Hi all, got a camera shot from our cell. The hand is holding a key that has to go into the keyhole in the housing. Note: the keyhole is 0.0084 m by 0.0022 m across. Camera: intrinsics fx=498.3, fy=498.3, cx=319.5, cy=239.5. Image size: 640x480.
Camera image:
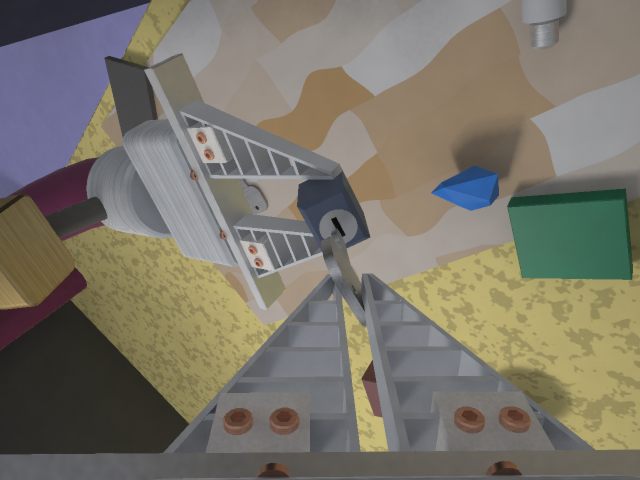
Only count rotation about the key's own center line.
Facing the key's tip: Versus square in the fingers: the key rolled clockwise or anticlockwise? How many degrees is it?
Clockwise, 30°
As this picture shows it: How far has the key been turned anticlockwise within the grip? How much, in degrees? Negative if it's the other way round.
30
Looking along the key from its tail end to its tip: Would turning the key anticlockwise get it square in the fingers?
No
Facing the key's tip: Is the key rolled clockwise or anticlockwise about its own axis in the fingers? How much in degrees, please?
Clockwise, 30°
